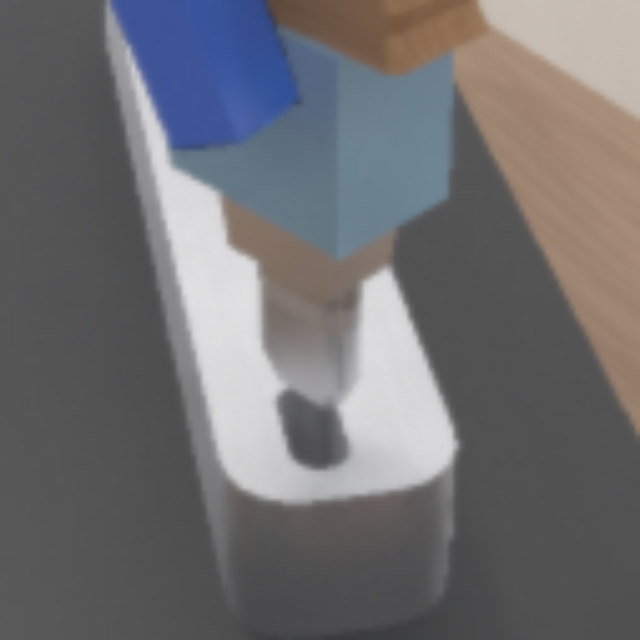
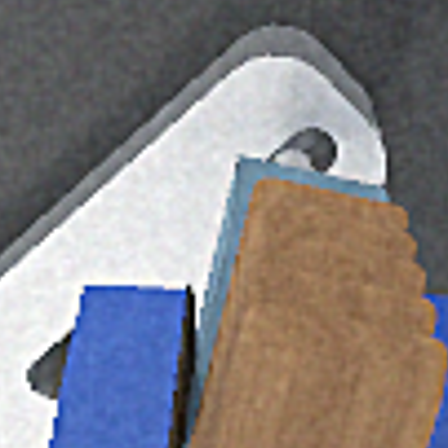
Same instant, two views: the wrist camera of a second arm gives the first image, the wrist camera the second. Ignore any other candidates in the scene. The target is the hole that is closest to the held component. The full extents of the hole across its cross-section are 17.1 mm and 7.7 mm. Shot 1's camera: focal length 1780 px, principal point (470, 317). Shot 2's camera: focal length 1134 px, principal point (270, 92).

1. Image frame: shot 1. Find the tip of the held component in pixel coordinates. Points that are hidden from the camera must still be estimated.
(311, 386)
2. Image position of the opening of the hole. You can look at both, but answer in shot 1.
(312, 425)
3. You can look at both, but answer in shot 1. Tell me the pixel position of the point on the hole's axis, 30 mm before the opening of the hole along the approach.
(312, 229)
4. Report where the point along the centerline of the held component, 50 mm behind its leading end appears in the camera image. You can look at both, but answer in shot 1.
(304, 30)
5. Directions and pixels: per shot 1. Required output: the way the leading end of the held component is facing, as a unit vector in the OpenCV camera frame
[-0.04, 0.80, 0.60]
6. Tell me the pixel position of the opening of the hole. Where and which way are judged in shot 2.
(288, 172)
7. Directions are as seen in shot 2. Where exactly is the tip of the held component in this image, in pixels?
(283, 188)
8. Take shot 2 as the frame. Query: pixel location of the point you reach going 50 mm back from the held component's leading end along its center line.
(284, 352)
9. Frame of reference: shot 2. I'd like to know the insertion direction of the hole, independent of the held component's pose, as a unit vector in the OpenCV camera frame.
[0.02, -0.25, 0.97]
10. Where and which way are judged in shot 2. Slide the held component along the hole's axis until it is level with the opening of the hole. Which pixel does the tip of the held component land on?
(283, 176)
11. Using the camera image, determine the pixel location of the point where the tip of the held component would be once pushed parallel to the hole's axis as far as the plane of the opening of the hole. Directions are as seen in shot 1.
(311, 420)
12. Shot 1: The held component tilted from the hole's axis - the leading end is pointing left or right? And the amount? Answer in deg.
Right, 1 deg
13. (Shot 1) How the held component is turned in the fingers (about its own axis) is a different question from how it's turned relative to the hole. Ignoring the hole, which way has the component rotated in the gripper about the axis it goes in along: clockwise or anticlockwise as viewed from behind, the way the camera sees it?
clockwise
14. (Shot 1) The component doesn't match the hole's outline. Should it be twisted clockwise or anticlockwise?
clockwise
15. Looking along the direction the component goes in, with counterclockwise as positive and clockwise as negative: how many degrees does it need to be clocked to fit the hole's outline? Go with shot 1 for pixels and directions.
-34°
